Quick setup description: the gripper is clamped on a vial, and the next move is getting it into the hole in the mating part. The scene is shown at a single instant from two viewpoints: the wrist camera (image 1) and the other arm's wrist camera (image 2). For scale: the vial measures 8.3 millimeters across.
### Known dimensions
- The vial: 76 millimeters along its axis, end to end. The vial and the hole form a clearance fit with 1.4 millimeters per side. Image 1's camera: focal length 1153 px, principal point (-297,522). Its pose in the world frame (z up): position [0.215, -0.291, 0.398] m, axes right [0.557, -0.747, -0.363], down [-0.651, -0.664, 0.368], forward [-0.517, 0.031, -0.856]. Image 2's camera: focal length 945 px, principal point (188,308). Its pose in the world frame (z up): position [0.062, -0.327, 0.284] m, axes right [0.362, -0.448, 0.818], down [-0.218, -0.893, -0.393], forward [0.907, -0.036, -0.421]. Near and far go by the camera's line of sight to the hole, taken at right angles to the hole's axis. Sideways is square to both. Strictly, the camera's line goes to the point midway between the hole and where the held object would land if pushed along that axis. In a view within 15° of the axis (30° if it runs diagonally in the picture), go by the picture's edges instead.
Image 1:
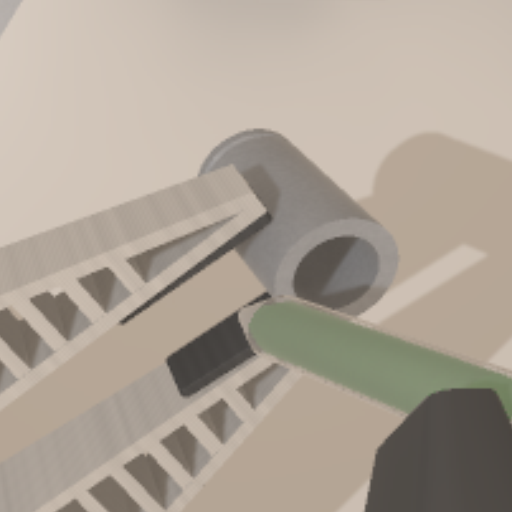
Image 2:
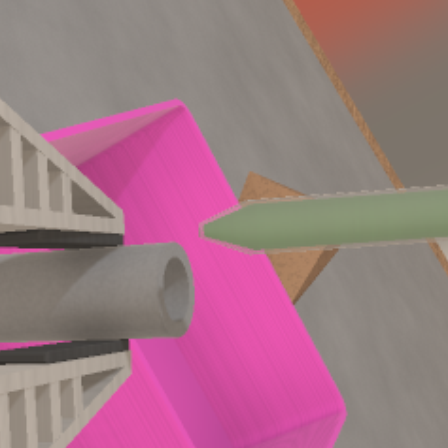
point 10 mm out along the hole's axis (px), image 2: (233,286)
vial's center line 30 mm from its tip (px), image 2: (399,216)
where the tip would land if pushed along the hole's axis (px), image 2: (144,235)
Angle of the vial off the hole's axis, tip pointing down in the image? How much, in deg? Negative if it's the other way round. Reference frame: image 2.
0.4
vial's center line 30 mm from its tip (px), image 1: (399,374)
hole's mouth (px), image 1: (335,274)
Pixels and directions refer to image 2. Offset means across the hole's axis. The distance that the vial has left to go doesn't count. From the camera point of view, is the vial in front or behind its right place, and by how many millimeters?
In front, 11.4 mm
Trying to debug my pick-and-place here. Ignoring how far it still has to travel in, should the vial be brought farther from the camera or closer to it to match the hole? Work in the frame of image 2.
Farther
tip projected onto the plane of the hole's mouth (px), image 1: (225,286)
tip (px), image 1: (245,314)
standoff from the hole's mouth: 9.0 mm
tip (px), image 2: (198,231)
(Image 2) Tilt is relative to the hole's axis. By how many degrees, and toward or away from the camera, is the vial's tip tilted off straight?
17.4 degrees, toward the camera.
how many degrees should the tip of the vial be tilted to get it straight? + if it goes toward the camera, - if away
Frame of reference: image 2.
-17.4°
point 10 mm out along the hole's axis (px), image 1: (364,305)
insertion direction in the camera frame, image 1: [0.07, -0.59, 0.81]
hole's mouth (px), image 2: (176,289)
